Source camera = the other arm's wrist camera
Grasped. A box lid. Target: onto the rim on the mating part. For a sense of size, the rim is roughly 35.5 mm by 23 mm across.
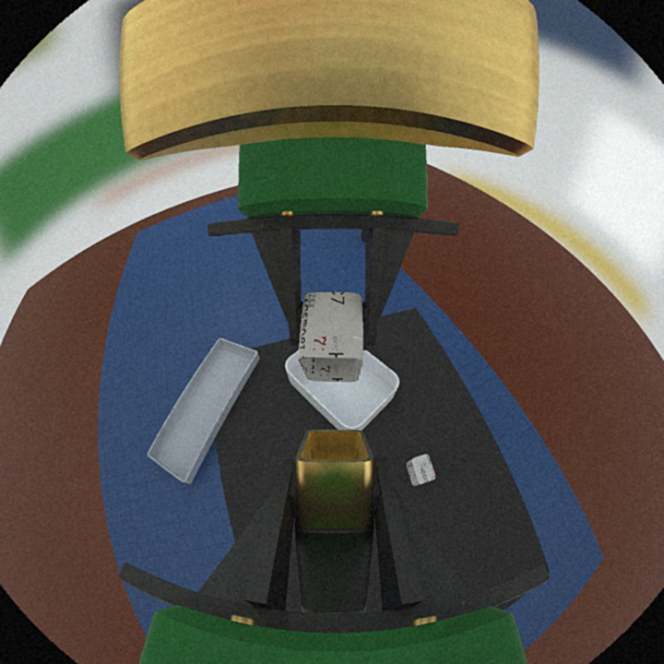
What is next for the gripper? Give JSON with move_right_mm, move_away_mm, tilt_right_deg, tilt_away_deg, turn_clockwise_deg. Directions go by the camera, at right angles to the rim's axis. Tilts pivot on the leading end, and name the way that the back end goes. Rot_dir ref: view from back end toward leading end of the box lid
{"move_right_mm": 1.3, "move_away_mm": -32.6, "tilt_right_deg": -2, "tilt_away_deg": -19, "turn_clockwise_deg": -2}
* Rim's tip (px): (334, 443)
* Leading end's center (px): (331, 371)
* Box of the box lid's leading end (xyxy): [295, 356, 364, 382]
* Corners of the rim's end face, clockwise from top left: (306, 429), (362, 429), (375, 461), (293, 461)
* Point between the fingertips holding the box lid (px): (332, 344)
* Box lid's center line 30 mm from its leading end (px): (333, 314)
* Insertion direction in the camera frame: [0.00, 1.00, -0.09]
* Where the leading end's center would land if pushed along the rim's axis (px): (331, 421)
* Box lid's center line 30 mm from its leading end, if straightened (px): (331, 307)
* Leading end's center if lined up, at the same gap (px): (334, 375)
